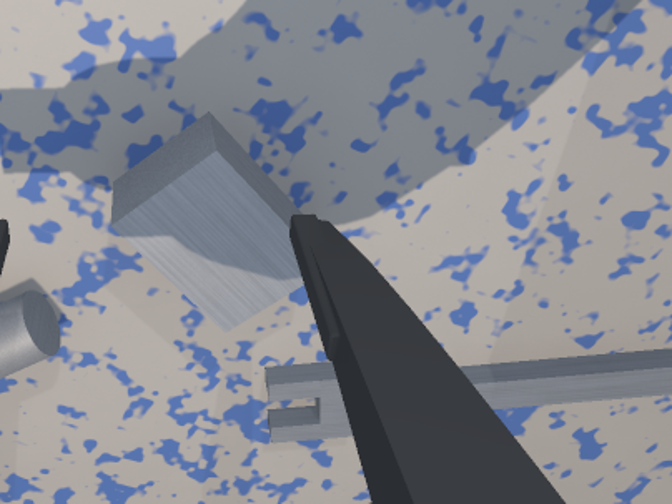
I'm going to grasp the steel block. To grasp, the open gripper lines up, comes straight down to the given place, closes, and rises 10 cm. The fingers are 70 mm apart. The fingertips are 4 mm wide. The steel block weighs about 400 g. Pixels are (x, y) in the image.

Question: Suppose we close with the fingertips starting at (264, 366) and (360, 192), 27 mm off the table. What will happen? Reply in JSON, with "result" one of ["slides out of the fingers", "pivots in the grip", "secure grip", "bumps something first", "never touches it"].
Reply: {"result": "never touches it"}
